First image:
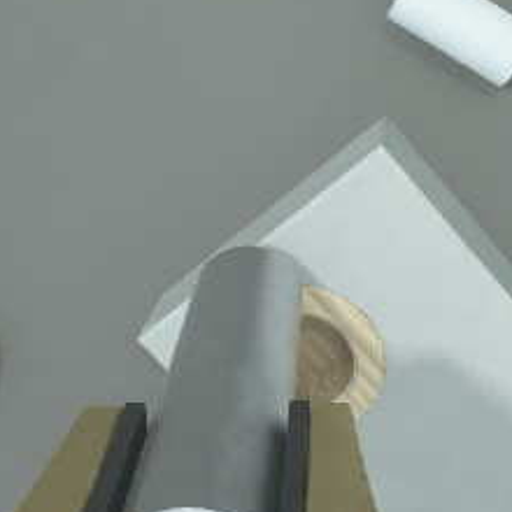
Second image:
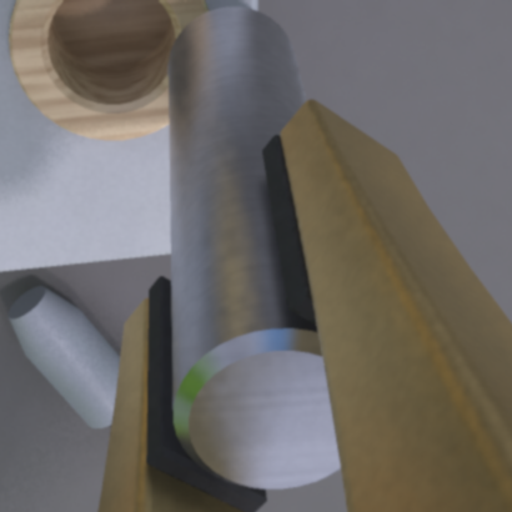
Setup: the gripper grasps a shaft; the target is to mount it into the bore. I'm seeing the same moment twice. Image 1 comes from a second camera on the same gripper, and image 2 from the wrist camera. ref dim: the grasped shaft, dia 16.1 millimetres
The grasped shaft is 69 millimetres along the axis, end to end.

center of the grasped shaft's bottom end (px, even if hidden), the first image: x=249, y=293
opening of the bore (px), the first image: x=301, y=365
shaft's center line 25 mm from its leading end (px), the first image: x=234, y=369
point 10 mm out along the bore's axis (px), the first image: x=294, y=396
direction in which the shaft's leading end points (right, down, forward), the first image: [-0.01, -0.36, 0.93]
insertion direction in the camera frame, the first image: [0.07, -0.36, 0.93]
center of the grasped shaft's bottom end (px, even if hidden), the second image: x=231, y=65
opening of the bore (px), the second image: x=112, y=46
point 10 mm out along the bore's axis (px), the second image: x=112, y=73
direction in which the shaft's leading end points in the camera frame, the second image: [-0.02, -0.57, 0.82]
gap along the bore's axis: 0.003 m
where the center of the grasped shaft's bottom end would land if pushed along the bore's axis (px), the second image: x=229, y=57
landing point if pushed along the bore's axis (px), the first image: x=252, y=285
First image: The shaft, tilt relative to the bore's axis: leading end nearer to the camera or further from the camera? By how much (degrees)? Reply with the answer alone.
1° further
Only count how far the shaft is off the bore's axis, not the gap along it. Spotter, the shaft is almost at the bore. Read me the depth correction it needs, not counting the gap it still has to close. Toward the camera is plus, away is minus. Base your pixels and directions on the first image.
-11 mm
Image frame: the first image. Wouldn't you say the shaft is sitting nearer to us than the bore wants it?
Yes
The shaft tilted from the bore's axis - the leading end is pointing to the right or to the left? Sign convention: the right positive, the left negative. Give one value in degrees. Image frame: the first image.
-4
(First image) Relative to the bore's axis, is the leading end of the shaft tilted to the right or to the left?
left
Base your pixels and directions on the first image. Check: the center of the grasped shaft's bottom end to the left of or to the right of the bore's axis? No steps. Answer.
left
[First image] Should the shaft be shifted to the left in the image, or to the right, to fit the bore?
It should be shifted to the right.
